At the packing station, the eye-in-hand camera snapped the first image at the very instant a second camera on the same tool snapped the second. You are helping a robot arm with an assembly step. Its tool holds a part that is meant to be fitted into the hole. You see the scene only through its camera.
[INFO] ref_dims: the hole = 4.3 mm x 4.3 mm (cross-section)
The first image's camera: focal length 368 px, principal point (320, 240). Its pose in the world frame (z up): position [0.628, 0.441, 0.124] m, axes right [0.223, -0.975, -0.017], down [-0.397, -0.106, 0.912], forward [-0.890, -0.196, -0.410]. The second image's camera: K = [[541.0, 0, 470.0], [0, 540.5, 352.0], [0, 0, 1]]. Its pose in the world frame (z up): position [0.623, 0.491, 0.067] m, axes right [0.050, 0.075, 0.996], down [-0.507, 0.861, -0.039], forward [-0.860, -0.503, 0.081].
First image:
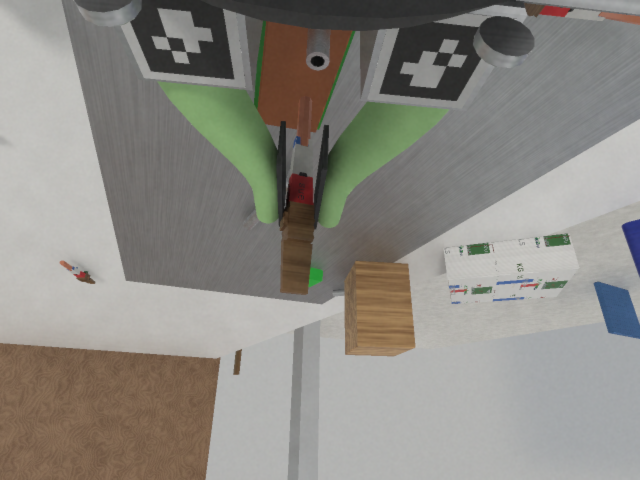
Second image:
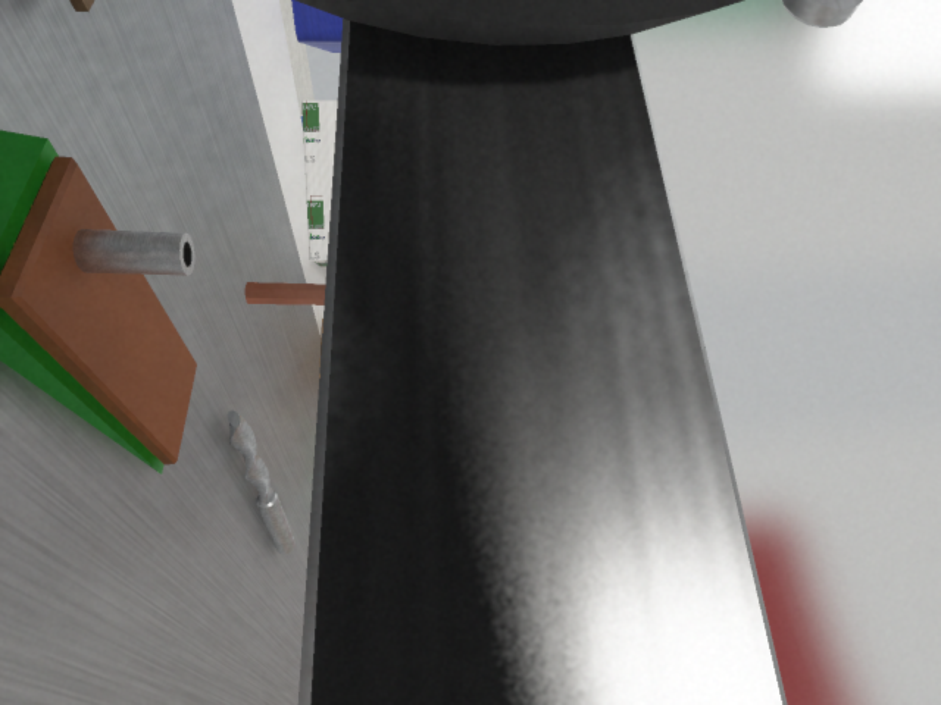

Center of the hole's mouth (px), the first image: (317, 61)
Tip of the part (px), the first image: (305, 100)
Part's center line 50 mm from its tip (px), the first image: (296, 245)
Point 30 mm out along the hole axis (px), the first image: (313, 143)
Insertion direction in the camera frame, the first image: [0.04, -0.94, 0.33]
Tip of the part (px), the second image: (247, 292)
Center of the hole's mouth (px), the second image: (187, 254)
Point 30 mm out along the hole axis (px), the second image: (361, 259)
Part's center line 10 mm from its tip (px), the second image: (302, 294)
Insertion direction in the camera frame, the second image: [-0.99, -0.01, -0.16]
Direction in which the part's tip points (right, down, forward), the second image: [-0.99, -0.01, -0.16]
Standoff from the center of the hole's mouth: 8.5 mm
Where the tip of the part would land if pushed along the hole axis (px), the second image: (199, 291)
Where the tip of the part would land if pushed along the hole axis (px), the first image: (306, 79)
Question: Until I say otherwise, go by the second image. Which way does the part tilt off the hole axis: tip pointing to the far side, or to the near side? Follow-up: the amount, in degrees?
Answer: 0°
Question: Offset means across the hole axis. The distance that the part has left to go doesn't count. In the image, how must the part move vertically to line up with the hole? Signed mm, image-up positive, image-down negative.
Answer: +6.7 mm
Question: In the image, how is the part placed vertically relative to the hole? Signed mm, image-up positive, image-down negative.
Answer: -6.7 mm
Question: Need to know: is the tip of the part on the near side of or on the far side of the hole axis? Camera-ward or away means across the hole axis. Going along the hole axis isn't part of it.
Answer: Far side
